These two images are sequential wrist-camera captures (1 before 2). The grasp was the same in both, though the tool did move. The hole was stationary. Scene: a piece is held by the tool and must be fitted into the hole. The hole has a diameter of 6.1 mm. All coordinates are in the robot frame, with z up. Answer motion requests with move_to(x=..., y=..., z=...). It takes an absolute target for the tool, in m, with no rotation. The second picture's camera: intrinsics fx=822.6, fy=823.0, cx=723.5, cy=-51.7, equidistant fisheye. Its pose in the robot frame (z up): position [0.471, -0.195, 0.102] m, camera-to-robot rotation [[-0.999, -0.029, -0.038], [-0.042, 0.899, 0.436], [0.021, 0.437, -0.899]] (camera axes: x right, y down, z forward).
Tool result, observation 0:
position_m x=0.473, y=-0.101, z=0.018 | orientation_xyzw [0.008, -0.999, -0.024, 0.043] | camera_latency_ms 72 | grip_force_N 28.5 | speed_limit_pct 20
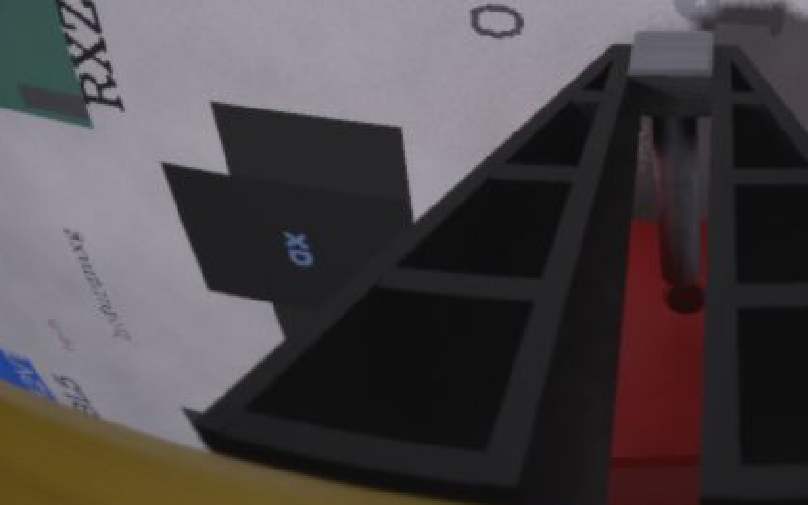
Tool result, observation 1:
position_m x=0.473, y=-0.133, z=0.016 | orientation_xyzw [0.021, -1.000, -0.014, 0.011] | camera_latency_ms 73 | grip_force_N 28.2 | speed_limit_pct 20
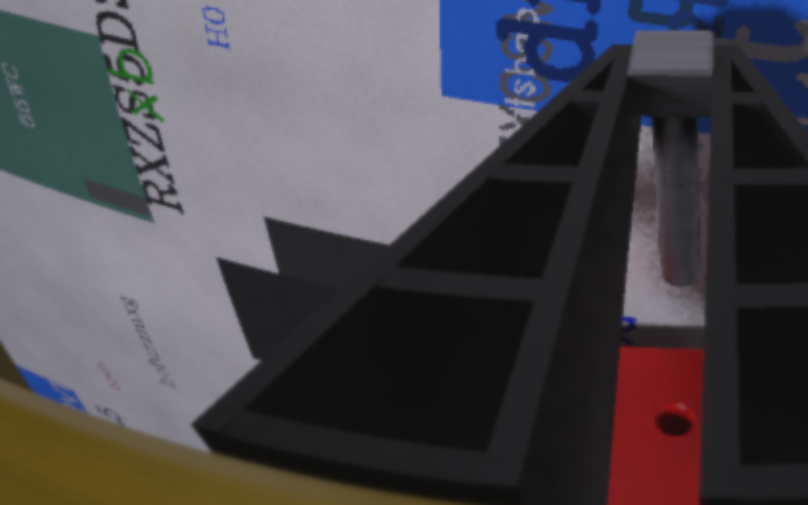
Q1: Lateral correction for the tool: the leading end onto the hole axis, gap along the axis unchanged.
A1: move_to(x=0.474, y=-0.133, z=0.016)
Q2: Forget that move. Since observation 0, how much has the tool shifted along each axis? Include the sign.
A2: x=0.000, y=-0.032, z=-0.002
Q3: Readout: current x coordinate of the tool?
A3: 0.473
